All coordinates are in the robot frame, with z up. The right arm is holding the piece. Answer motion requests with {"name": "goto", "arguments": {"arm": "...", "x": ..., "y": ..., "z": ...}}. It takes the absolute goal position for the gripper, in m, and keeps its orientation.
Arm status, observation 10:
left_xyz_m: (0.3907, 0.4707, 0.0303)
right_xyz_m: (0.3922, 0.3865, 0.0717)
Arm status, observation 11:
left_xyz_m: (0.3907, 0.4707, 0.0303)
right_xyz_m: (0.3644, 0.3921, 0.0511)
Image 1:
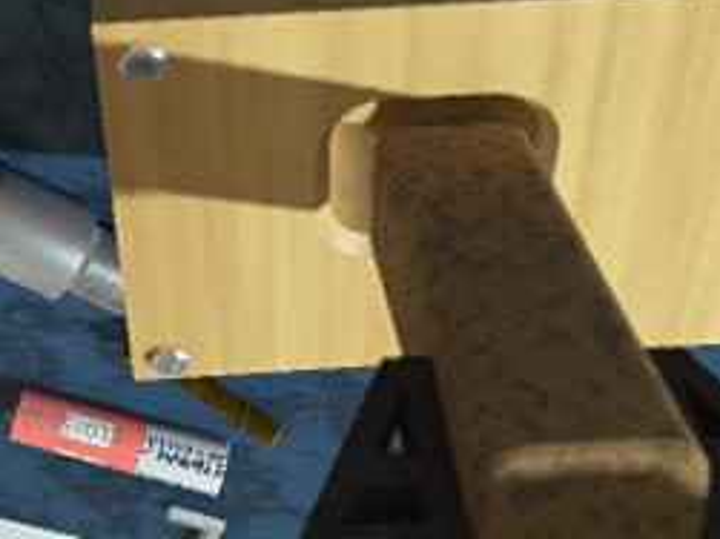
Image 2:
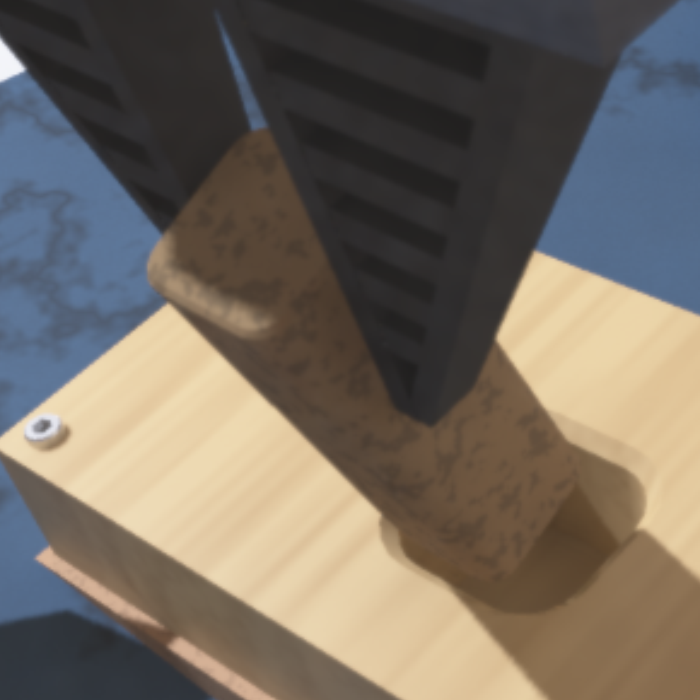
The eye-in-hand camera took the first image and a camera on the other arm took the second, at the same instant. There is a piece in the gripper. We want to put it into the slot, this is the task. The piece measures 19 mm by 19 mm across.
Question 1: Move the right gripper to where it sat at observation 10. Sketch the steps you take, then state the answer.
Now at (0.3644, 0.3921, 0.0511)
Move by (0.0278, -0.0056, 0.0206)
x: 0.3644 + 0.0278 = 0.3922
y: 0.3921 - 0.0056 = 0.3865
z: 0.0511 + 0.0206 = 0.0717
Answer: {"name": "goto", "arguments": {"arm": "right", "x": 0.3922, "y": 0.3865, "z": 0.0717}}
